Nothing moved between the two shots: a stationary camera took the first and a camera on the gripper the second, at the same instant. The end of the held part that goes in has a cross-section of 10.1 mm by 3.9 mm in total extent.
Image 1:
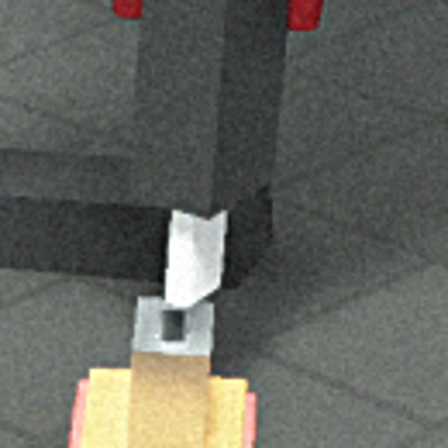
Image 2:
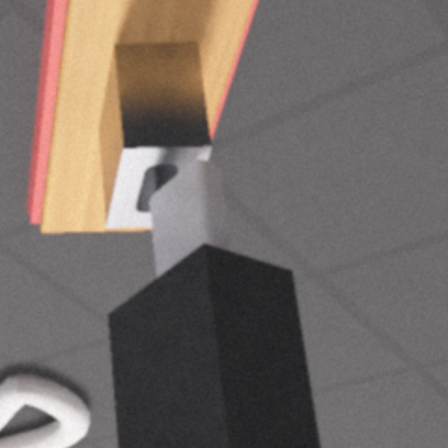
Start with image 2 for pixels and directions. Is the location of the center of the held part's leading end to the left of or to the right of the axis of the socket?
right
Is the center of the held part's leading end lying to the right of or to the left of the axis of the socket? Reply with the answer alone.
right
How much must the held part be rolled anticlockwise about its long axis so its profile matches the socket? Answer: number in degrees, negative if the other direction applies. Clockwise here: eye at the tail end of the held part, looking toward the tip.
28.7
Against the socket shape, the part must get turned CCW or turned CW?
CCW
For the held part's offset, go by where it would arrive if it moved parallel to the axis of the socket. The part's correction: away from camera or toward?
Away from the camera.
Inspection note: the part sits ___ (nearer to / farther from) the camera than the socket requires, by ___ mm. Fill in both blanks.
Nearer to, 4.4 mm
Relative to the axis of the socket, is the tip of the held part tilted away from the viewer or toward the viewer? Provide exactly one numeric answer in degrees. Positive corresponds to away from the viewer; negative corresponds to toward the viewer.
0.0
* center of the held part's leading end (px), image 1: [193, 292]
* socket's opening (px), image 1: [173, 326]
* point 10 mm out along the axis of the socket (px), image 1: [179, 259]
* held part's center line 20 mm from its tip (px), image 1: [203, 157]
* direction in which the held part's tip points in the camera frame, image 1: [-0.05, 0.84, 0.53]
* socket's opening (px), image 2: [156, 189]
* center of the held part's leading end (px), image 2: [183, 183]
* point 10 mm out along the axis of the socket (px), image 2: [163, 255]
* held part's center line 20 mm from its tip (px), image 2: [200, 325]
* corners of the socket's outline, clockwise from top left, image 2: [145, 164], [180, 163], [165, 212], [133, 213]
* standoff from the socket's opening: 2.9 mm
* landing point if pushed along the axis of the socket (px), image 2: [181, 164]
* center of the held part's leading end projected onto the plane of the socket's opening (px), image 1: [191, 311]
